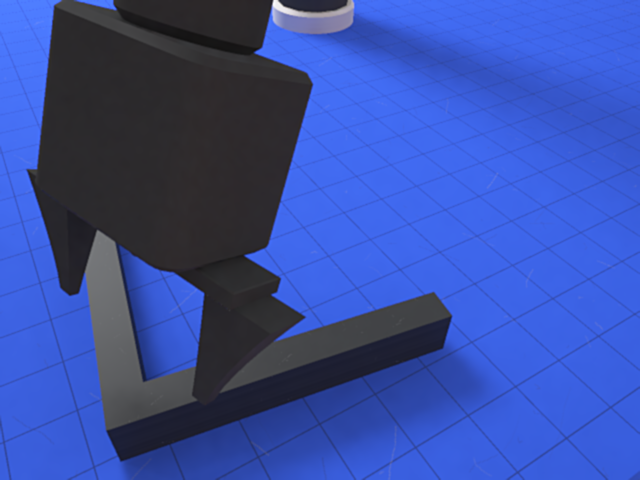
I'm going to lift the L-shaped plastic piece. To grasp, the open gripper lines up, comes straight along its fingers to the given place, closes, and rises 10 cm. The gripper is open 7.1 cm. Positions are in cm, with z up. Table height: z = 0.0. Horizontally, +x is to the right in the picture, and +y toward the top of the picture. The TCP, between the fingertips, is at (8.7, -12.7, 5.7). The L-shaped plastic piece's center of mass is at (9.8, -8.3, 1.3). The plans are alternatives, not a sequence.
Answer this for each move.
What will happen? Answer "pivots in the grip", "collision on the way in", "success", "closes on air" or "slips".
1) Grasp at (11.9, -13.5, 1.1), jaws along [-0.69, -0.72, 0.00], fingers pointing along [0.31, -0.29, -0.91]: collision on the way in
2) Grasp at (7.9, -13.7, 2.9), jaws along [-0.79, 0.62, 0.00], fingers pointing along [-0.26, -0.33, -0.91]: closes on air
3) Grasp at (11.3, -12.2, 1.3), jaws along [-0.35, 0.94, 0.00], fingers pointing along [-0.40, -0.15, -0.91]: success
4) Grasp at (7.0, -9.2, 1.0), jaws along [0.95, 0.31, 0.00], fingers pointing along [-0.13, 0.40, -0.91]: success
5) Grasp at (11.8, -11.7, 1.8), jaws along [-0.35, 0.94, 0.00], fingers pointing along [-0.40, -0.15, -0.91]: success
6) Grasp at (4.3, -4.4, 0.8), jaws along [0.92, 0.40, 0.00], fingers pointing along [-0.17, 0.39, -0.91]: success
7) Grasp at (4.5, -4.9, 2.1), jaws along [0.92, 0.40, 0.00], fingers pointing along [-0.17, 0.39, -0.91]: success
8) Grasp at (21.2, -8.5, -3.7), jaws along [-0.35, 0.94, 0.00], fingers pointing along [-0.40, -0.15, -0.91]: collision on the way in
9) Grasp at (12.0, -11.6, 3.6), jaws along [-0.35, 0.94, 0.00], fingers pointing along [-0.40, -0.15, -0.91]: closes on air
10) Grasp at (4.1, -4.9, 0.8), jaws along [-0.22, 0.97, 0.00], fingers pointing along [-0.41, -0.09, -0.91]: collision on the way in
